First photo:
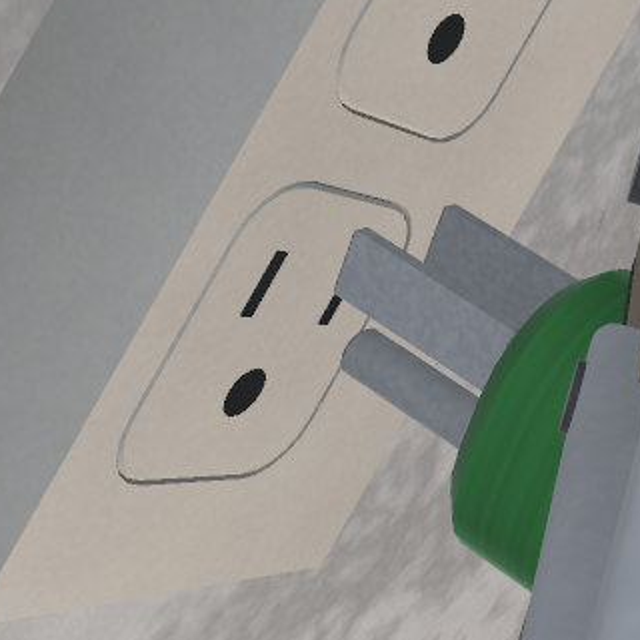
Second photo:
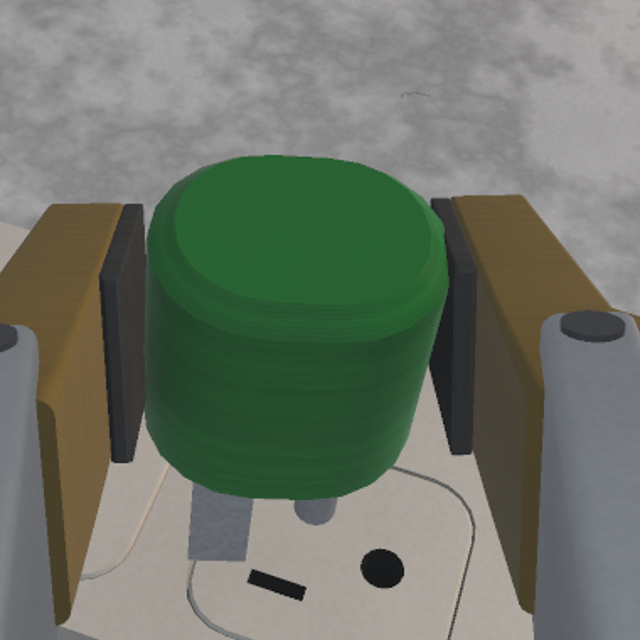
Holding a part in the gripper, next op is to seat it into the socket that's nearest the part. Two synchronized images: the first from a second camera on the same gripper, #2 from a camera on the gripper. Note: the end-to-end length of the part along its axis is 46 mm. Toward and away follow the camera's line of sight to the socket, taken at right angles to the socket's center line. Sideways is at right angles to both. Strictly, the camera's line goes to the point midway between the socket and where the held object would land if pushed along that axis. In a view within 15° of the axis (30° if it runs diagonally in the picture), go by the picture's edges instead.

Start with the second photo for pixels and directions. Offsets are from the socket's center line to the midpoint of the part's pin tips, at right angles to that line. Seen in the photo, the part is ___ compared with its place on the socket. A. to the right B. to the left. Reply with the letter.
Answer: B
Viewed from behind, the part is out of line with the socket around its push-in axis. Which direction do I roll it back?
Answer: Clockwise
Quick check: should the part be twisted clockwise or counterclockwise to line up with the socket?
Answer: clockwise
